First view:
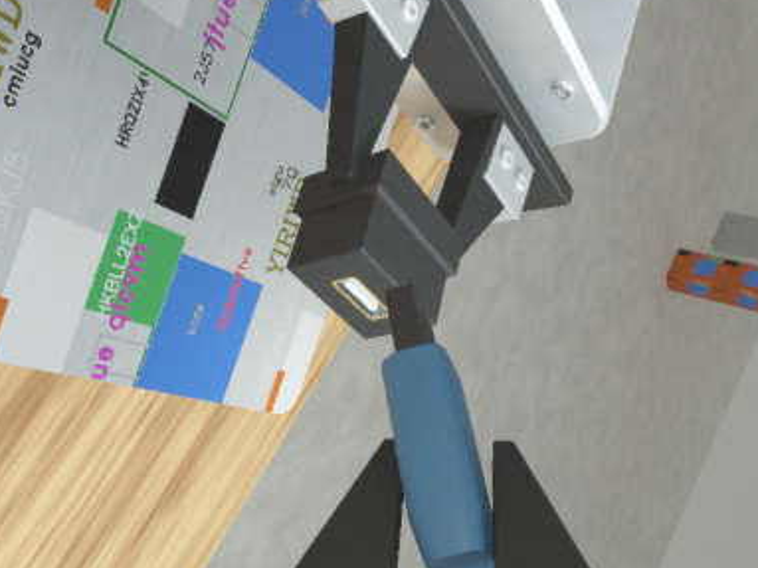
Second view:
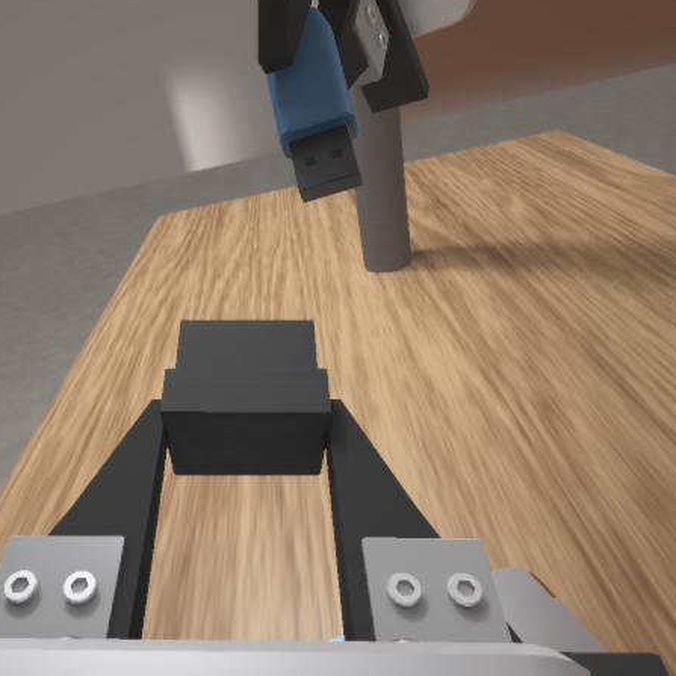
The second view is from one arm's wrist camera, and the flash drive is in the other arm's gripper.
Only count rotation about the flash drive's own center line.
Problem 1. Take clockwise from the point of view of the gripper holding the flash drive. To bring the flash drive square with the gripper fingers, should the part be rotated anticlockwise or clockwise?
Clockwise
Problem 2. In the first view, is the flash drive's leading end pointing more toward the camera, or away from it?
Away
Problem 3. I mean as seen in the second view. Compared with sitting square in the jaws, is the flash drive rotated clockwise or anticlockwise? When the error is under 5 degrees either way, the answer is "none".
Clockwise
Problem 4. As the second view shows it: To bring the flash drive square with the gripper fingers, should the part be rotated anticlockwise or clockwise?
Anticlockwise
